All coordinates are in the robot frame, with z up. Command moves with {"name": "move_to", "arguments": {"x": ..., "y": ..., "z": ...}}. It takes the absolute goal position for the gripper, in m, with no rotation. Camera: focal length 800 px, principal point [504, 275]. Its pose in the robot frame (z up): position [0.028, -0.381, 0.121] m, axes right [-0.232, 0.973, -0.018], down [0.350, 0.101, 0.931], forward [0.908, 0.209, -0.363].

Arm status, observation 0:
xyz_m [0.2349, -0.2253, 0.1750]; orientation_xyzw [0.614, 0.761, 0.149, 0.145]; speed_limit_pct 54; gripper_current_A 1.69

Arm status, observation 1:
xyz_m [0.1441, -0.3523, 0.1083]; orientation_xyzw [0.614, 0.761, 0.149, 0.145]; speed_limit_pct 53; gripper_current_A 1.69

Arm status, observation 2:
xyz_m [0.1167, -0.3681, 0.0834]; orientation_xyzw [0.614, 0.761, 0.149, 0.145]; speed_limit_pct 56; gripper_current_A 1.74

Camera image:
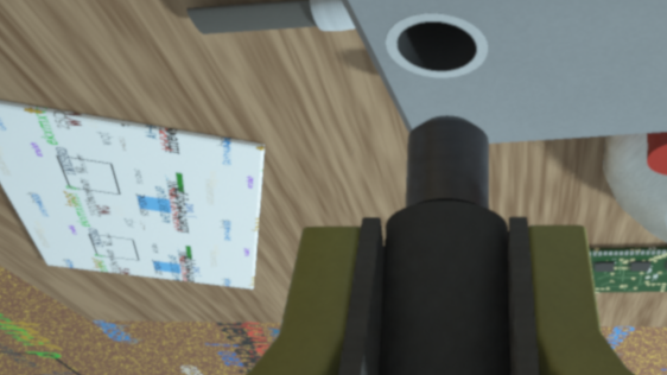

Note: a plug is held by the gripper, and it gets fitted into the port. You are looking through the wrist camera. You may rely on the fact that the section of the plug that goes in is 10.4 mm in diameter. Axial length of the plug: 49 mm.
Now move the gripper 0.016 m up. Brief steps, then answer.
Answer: Now at [0.1167, -0.3681, 0.0834]
Move by [0.0000, 0.0000, 0.0160]
x: 0.1167 + 0.0000 = 0.1167
y: -0.3681 + 0.0000 = -0.3681
z: 0.0834 + 0.0160 = 0.0994
Final answer: {"name": "move_to", "arguments": {"x": 0.1167, "y": -0.3681, "z": 0.0994}}

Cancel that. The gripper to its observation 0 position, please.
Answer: {"name": "move_to", "arguments": {"x": 0.2349, "y": -0.2253, "z": 0.1750}}

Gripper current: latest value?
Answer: 1.74 A

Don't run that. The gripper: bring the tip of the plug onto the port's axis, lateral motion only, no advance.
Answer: {"name": "move_to", "arguments": {"x": 0.1153, "y": -0.3704, "z": 0.0834}}
